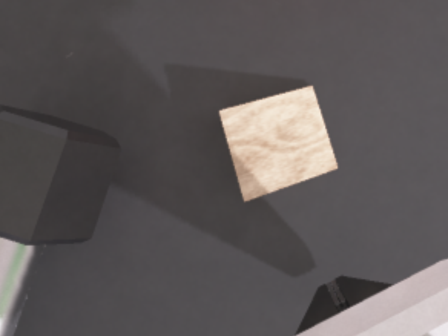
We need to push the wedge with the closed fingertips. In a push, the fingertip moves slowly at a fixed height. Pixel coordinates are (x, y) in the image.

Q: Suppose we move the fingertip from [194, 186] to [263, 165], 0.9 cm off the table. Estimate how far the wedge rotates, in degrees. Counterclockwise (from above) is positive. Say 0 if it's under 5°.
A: 18
